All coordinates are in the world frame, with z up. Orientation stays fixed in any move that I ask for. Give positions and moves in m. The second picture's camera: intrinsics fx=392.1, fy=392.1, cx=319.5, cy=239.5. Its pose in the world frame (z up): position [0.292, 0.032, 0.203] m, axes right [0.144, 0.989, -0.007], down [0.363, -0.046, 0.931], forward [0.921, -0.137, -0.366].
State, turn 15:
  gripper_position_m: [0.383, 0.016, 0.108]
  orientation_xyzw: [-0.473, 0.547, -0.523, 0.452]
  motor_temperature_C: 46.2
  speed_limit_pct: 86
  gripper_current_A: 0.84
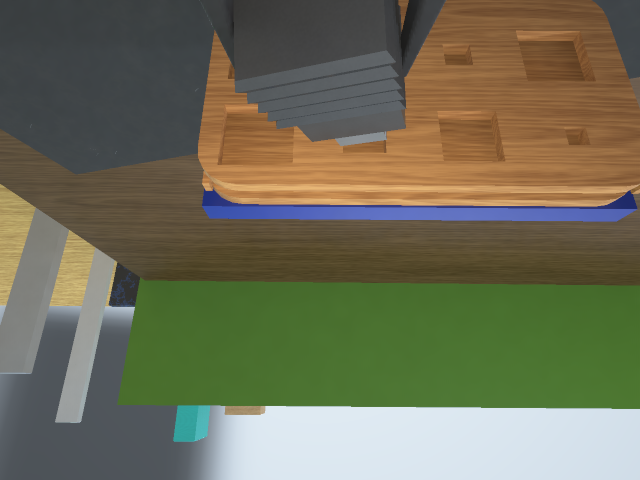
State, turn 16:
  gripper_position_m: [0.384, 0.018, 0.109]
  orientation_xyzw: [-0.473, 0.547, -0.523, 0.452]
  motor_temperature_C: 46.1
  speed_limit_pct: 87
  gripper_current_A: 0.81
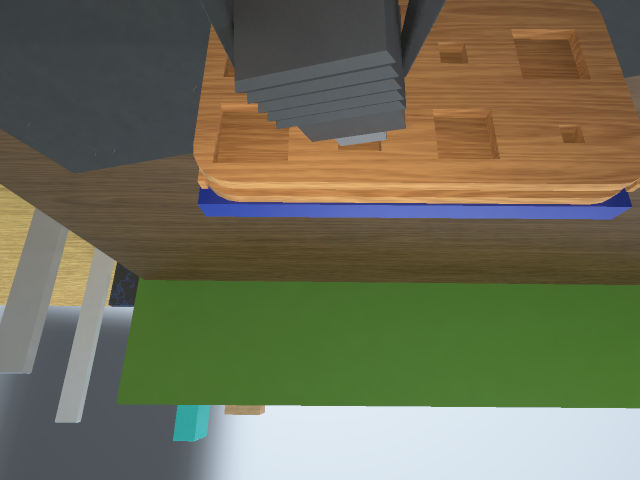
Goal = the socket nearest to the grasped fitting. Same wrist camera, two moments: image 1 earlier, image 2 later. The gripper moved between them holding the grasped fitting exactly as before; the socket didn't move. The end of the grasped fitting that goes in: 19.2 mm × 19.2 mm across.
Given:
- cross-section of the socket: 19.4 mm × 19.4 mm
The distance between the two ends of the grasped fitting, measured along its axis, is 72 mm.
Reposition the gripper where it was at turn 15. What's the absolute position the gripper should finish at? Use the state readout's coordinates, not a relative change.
[0.383, 0.016, 0.108]
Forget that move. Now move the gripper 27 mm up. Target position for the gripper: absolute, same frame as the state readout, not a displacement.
[0.384, 0.018, 0.136]
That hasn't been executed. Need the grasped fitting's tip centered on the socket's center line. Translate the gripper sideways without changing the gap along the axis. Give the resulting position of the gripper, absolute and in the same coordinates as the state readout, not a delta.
[0.384, 0.018, 0.103]
